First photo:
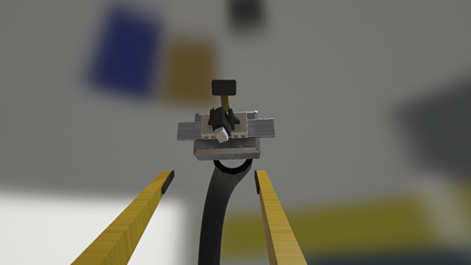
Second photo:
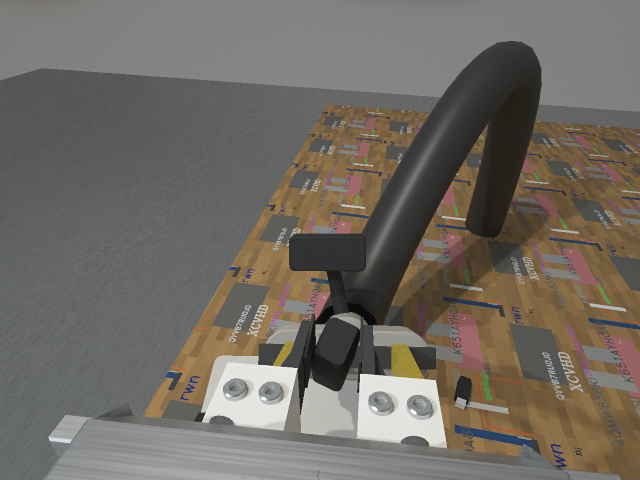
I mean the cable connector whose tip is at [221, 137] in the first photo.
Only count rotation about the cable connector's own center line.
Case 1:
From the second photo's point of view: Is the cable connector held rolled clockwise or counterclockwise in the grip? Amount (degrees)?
Clockwise, 19 degrees

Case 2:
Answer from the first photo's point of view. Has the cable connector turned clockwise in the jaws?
No

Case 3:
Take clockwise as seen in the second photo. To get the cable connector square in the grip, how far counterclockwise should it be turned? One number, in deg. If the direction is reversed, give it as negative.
19

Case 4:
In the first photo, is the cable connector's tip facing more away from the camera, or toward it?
Toward
